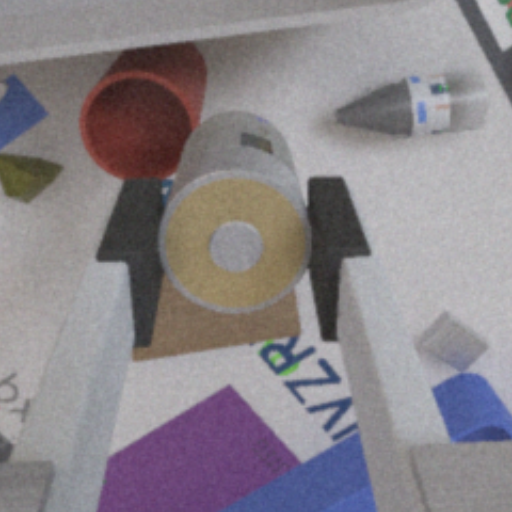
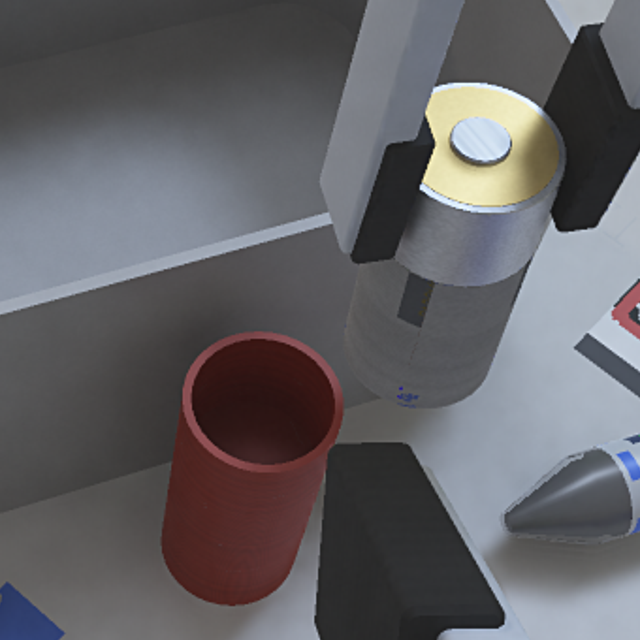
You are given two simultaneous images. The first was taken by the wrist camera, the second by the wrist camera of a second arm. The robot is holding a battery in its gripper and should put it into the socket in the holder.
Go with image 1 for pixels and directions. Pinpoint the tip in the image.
(237,165)
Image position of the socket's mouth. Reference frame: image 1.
(139,129)
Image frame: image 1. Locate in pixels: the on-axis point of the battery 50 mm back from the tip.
(235,245)
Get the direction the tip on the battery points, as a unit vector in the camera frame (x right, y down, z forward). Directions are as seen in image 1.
[-0.08, -0.34, 0.94]
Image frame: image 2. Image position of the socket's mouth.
(263,400)
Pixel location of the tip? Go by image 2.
(417,348)
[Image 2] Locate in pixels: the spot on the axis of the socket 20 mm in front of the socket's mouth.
(277,342)
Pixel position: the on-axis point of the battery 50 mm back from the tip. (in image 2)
(479,144)
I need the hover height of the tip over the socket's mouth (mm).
16.7 mm
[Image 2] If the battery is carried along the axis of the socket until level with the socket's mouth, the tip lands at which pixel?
(397,396)
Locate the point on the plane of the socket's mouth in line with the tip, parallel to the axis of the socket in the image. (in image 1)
(237,142)
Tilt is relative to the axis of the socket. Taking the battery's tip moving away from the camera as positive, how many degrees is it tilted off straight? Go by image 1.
4°
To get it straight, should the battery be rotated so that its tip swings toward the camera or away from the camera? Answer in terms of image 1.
Toward the camera
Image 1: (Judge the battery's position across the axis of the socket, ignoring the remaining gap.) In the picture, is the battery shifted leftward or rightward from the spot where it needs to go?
It's shifted rightward.
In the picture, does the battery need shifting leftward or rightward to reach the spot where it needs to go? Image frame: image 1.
It needs shifting leftward.
